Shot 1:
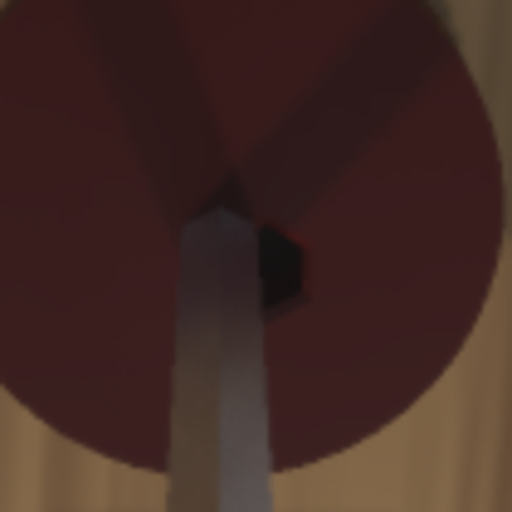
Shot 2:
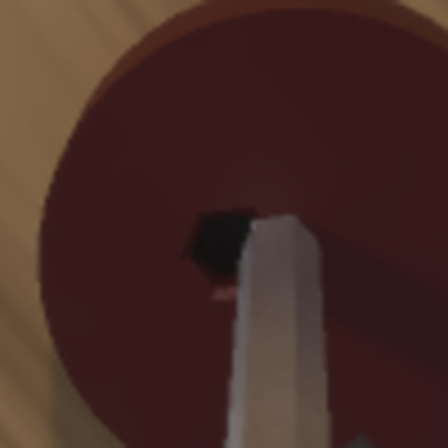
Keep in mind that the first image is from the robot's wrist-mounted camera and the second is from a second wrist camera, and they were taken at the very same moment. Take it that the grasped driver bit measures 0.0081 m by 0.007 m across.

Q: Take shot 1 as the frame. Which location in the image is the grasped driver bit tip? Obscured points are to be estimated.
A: (219, 245)
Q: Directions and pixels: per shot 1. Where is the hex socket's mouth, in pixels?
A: (264, 271)
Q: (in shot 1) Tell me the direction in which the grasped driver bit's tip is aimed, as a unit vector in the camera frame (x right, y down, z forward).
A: [0.00, -0.28, 0.96]
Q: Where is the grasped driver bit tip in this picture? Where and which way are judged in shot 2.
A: (280, 248)
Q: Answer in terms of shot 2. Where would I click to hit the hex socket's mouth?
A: (232, 254)
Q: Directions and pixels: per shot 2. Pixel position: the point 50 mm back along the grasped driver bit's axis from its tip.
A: (277, 435)
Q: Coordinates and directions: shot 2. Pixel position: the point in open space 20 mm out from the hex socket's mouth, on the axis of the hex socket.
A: (226, 317)
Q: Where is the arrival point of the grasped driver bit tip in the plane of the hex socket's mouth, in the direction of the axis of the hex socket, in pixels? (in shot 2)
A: (280, 247)
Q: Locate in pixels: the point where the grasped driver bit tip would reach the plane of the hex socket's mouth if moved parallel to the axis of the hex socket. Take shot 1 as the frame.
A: (219, 245)
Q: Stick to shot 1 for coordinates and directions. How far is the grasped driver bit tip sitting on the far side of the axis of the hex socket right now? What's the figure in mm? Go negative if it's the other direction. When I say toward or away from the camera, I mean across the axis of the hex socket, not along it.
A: -2.7
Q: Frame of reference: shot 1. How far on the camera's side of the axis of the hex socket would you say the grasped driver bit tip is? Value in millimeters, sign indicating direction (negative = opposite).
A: 2.7
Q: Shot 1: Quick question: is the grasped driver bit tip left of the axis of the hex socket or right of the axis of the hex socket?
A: left
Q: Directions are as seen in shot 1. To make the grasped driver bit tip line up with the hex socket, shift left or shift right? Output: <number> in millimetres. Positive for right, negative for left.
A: 4.2
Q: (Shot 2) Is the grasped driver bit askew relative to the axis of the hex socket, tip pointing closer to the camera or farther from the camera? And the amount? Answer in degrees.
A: 0°
